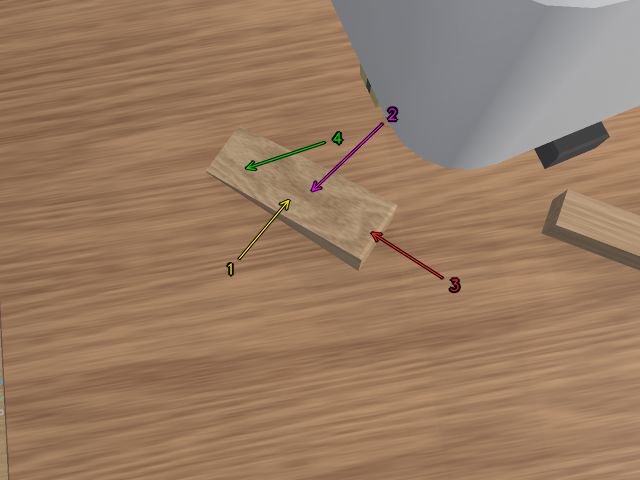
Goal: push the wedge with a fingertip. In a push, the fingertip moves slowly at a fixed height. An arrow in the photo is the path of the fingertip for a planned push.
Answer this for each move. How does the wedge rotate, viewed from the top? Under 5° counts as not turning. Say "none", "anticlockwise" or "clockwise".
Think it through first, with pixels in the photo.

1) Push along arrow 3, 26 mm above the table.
Center of mass: [318, 205]
Path: [442, 277] to [372, 233]
The line of the push goes through the center of mass.
That leaves almost no lever to turn it.
Answer: none
